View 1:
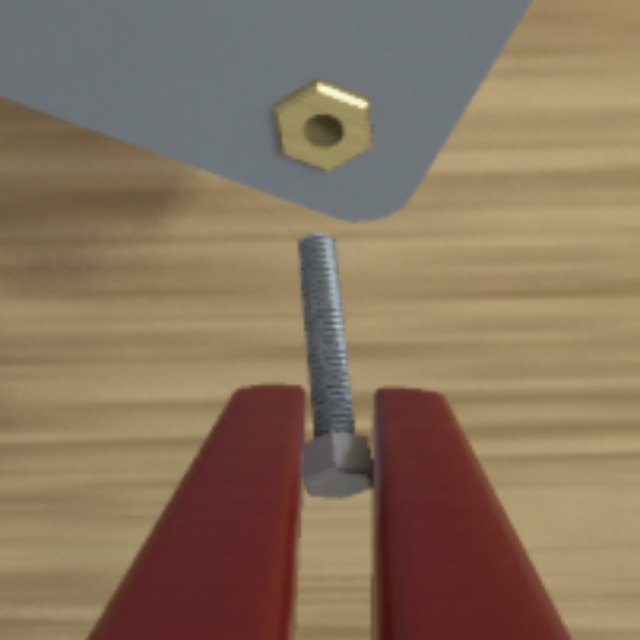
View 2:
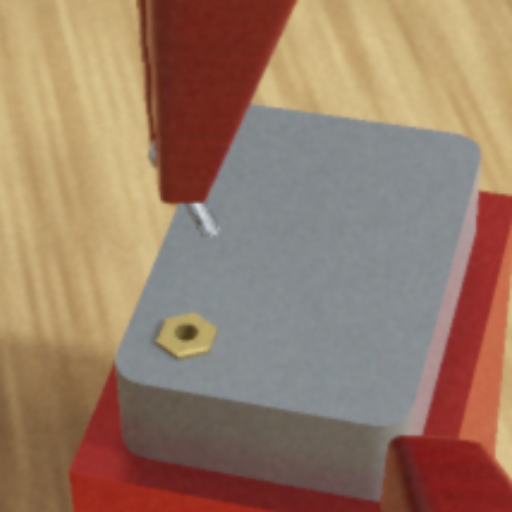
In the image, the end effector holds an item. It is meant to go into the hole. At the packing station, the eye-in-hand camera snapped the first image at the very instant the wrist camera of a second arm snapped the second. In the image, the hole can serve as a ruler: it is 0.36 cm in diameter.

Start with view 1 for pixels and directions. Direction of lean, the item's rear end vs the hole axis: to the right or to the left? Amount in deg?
7 degrees right

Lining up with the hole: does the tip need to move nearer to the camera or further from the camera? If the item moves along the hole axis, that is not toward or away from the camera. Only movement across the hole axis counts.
further

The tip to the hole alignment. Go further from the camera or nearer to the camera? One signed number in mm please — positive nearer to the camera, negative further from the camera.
-4.3

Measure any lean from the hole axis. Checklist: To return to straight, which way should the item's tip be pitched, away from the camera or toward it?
The tip should be pitched 18° away from the camera.
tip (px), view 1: [316, 242]
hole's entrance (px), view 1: [323, 131]
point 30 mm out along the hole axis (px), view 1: [311, 379]
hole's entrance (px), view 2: [186, 332]
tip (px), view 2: [210, 230]
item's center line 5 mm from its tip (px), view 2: [199, 210]
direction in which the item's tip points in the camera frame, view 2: [0.35, 0.57, 0.74]
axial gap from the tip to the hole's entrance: 19.9 mm
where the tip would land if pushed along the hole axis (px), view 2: [214, 328]
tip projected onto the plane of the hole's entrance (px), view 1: [323, 89]

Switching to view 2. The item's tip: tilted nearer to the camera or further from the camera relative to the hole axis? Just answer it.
further

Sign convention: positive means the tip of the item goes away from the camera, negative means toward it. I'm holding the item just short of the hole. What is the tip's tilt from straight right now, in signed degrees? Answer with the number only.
9
